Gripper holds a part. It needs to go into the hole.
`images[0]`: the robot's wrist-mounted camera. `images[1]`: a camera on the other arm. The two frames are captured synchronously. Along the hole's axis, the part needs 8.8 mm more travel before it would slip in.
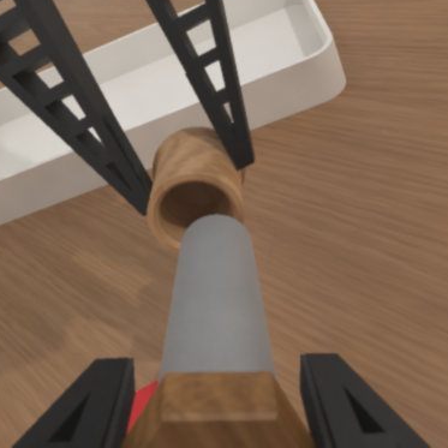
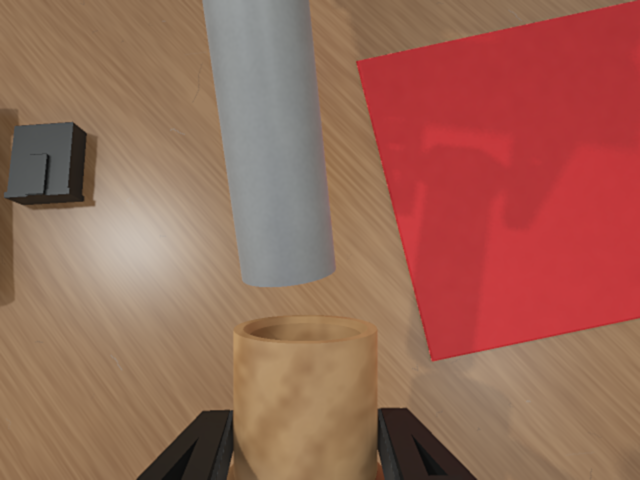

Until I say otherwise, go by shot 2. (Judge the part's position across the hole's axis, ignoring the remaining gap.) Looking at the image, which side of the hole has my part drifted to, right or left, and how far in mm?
Left, 2.8 mm
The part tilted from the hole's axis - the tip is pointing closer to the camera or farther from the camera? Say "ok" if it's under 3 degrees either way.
farther
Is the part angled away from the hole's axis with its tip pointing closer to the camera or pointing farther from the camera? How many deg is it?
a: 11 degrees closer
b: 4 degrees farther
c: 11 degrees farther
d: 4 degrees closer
c
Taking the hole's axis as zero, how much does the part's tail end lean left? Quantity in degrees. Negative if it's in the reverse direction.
6
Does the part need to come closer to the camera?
Yes.
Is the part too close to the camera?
No.
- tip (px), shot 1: (216, 248)
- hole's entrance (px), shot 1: (195, 217)
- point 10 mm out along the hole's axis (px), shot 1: (193, 239)
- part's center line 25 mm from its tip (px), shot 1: (216, 299)
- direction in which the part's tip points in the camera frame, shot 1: [-0.04, -0.22, 0.97]
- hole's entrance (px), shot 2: (305, 326)
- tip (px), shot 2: (289, 272)
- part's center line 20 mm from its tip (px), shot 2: (275, 161)
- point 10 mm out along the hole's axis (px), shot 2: (305, 267)
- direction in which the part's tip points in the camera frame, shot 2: [0.10, 0.98, 0.19]
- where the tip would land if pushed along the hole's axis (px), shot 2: (289, 321)
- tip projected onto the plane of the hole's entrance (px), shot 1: (216, 228)
